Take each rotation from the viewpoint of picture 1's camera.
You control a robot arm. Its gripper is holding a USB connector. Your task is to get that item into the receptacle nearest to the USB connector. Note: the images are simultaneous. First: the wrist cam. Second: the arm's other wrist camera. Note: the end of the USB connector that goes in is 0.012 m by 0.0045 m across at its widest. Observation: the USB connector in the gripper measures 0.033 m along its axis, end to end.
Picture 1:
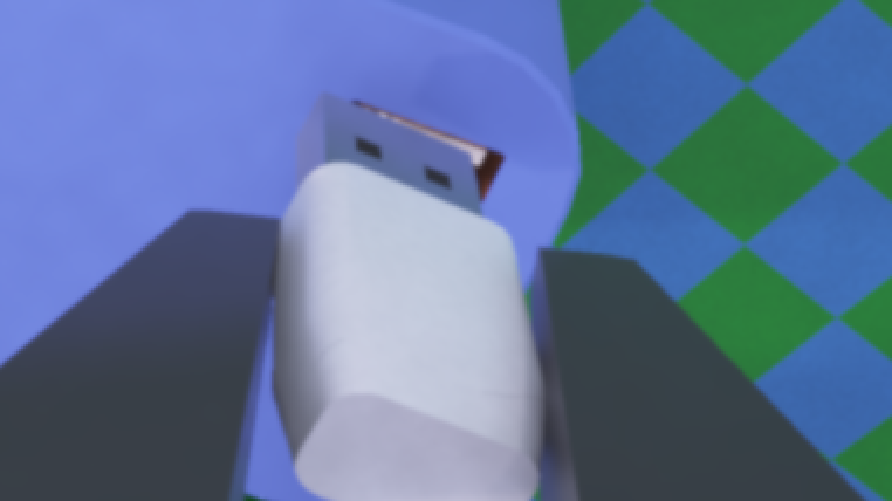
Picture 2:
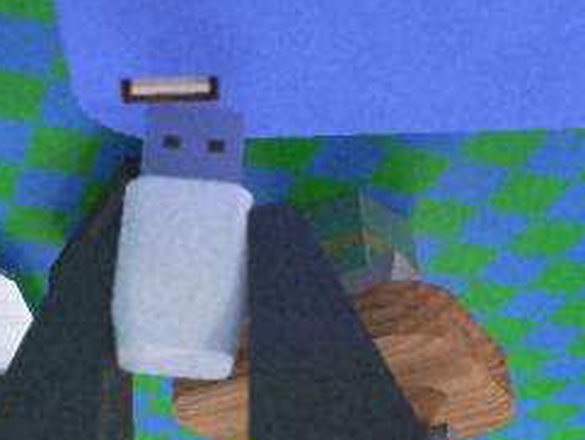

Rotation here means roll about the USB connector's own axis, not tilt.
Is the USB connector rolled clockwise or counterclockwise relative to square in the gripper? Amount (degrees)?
Clockwise, 22°
